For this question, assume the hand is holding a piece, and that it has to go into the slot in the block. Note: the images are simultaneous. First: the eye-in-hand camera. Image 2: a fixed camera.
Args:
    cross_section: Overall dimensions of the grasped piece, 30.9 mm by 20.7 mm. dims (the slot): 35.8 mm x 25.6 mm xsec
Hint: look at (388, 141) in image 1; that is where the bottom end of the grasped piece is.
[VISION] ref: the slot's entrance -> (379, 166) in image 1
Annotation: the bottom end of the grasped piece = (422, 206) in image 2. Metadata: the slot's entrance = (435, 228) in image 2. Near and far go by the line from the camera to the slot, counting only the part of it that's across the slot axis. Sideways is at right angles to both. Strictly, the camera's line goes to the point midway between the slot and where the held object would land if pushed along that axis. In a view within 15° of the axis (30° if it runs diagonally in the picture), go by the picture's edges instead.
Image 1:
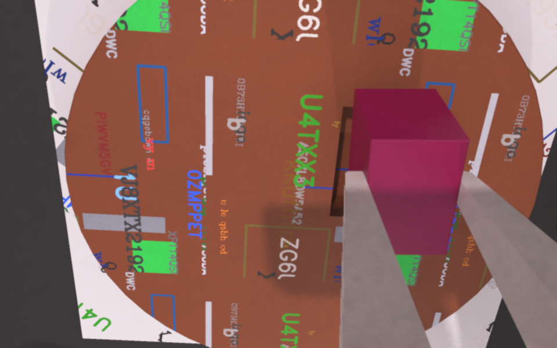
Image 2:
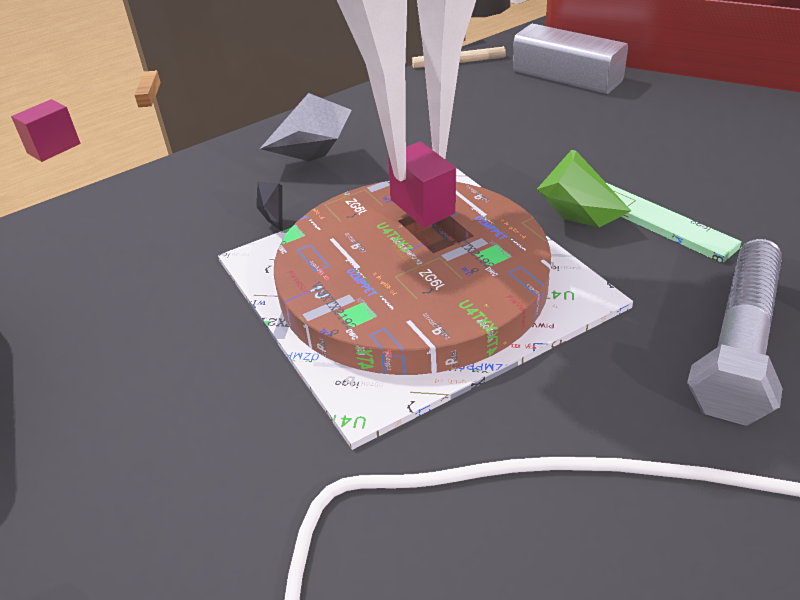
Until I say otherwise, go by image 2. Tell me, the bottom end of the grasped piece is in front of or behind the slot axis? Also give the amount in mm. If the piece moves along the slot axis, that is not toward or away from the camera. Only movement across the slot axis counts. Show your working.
Image 2: leading end at (422, 206), slot at (435, 228)
Image 1: leading end at (388, 141), slot at (379, 166)
Let g be the gap along the axis, d the offset away from image 2's camera, and s the offset to the right in image 2
s ≈ -6.3 mm
In image 2 it looks 11.7 mm out along the axis: 0.81 g + 0.58 d + 0.01 s = 11.7
In image 1 it looks 4.6 mm across the axis (right is positive): 0.84 d + 0.54 s = 4.6
Solving: g = 7.7 mm, d = 9.5 mm
Answer: behind, 9.5 mm
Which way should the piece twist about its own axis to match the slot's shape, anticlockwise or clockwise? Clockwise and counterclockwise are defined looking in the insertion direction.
clockwise
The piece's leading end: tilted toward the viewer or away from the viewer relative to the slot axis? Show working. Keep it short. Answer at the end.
Leading end at (422, 206)
20 mm back along its center line: (422, 175)
If it were straight, that would be at (420, 174)
The difference has a component of 1.0 px toward the viewer
At about 1.03 px/mm, that's 1.0 / 1.03 = 1.0 mm
Its back end leans asin(1.0 / 20) = 3° that way, so its leading end points away from the viewer
Answer: away
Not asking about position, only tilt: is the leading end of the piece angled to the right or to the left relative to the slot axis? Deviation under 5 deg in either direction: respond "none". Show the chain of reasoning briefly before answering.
Leading end at (422, 206)
20 mm back along its center line: (422, 175)
If it were straight, that would be at (420, 174)
The difference has a component of 1.2 px to the right
At about 1.93 px/mm, that's 1.2 / 1.93 = 0.6 mm
Its back end leans asin(0.6 / 20) = 2° that way, so its leading end points to the left
Answer: none
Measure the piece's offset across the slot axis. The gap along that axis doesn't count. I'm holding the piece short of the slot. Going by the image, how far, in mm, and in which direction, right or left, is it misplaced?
6.3 mm, left
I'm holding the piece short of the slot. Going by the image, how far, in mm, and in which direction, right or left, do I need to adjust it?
6.3 mm, right
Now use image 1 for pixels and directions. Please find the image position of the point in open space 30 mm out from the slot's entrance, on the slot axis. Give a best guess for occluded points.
(399, 221)
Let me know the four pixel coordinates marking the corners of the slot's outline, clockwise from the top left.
(343, 106), (434, 111), (411, 220), (329, 216)
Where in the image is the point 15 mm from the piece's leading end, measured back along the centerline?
(399, 169)
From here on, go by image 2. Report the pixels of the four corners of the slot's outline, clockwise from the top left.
(397, 220), (437, 205), (474, 236), (433, 253)
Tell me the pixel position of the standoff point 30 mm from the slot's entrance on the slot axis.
(433, 180)
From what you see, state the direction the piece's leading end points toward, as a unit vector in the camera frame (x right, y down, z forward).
[0.03, 0.72, 0.69]
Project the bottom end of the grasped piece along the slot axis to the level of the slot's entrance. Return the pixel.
(423, 218)
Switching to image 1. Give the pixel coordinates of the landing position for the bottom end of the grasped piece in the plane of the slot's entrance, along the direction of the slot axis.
(383, 130)
